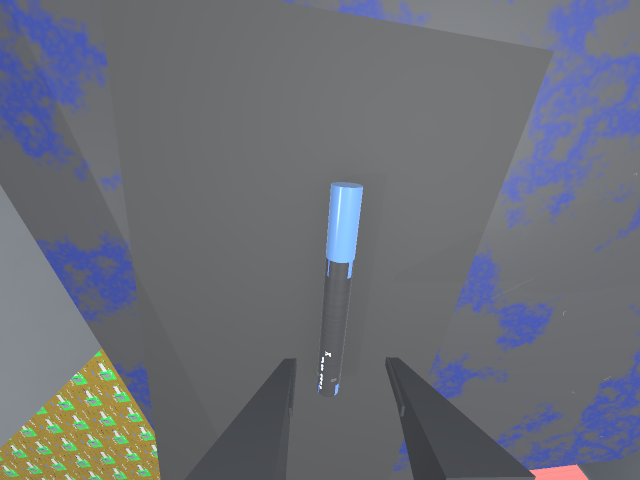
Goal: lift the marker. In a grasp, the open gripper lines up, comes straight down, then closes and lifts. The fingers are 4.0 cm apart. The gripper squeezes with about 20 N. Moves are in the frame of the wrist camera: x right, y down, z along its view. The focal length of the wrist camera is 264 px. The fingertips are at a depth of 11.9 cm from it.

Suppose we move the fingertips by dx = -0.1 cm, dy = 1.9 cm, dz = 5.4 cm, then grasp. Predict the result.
It's held firmly, and lifts cleanly.

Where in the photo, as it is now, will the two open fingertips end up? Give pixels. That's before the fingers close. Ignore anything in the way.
(302, 352) and (363, 351)

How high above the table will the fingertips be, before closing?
0.8 cm

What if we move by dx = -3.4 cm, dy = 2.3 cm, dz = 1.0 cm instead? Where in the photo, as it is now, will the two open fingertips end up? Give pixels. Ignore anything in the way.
(229, 398) and (310, 397)

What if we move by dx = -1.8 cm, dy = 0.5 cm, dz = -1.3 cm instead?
(249, 390) and (349, 389)

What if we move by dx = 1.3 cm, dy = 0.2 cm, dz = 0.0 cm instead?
(324, 366) and (413, 365)

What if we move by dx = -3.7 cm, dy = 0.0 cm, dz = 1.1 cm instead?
(223, 351) and (304, 350)

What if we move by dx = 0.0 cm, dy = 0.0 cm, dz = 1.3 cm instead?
(298, 350) and (379, 349)

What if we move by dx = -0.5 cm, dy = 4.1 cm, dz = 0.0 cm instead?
(285, 452) and (373, 451)

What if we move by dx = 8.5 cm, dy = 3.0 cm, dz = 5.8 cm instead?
(430, 366) and (490, 366)

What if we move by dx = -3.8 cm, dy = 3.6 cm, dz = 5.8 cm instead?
(247, 374) and (307, 374)
